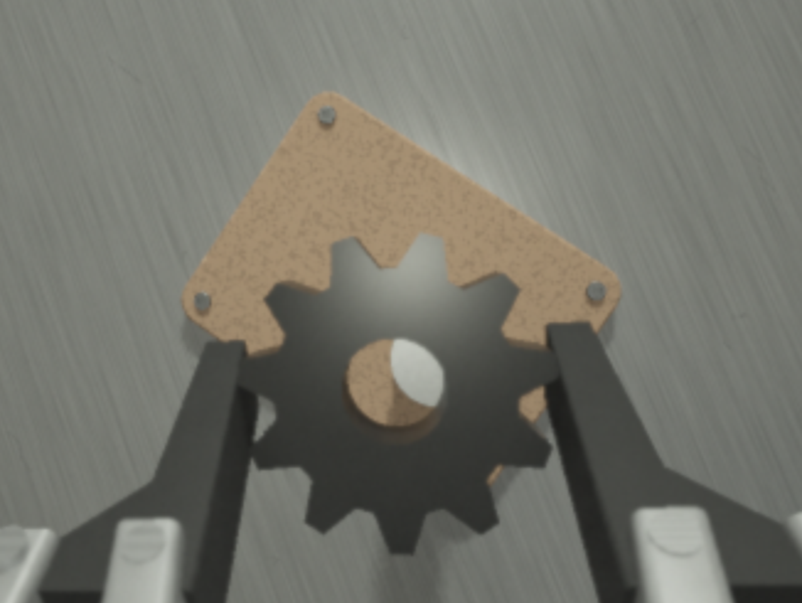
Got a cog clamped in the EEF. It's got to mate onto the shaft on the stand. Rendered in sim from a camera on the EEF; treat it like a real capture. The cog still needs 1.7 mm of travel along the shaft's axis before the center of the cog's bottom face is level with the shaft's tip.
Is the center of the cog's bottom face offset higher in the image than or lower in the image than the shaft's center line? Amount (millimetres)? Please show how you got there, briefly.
Leading end at (395, 378), shaft at (437, 360)
Gap along the axis ≈ 1.7 mm
Pushed straight on, it lands at (395, 376)
Its miss has a component of 16.9 px down in the image
Scale that way ≈ 6.98 px/mm
Offset = 16.9 / 6.98 = 2.4 mm
So: 2.4 mm lower
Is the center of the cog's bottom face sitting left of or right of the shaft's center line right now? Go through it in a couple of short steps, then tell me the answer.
Leading end at (395, 378), shaft at (437, 360)
Gap along the axis ≈ 1.7 mm
Pushed straight on, it lands at (395, 376)
Its miss has a component of 41.8 px left
Scale that way ≈ 7.01 px/mm
Offset = 41.8 / 7.01 = 6.0 mm
So: Left
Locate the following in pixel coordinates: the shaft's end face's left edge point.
(391, 359)
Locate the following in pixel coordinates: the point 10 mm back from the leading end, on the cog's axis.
(394, 390)
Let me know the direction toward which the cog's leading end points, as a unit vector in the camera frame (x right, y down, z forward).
[0.14, 0.04, 0.99]
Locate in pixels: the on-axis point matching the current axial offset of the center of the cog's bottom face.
(437, 361)
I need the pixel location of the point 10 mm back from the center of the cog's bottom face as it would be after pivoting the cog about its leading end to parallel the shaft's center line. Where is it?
(394, 390)
